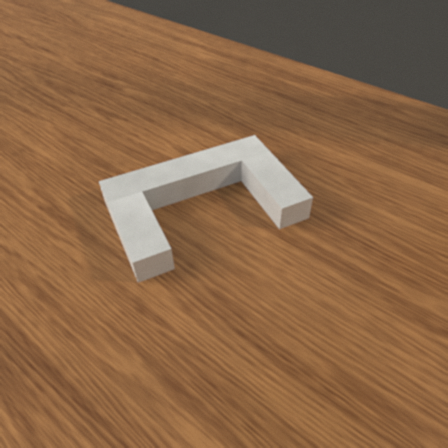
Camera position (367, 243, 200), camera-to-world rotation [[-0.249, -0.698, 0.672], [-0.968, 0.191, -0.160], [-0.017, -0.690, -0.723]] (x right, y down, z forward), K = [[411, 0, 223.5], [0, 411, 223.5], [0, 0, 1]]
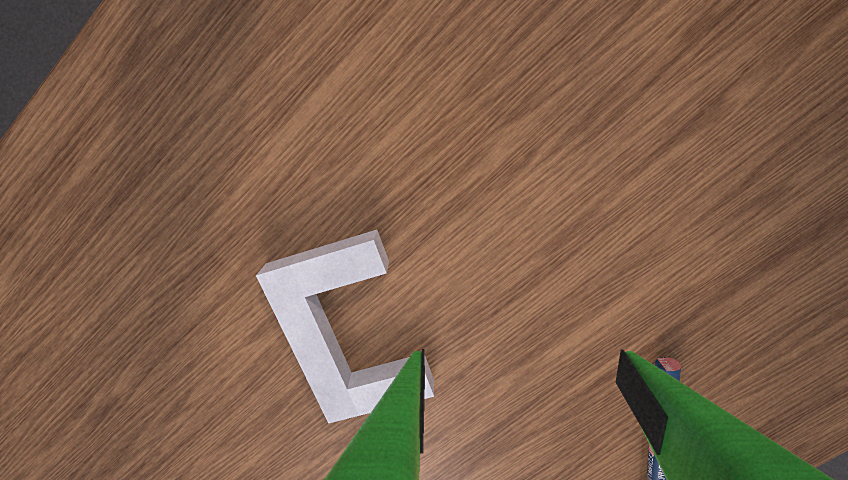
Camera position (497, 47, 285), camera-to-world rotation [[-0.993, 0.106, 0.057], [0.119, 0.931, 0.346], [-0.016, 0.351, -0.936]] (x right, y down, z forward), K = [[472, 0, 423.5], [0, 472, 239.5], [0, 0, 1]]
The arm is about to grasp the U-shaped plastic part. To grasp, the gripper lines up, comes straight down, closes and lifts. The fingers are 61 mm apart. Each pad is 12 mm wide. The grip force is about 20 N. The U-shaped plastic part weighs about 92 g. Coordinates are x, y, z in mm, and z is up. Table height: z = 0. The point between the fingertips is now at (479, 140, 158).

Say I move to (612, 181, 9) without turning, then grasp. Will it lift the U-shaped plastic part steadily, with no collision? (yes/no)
yes
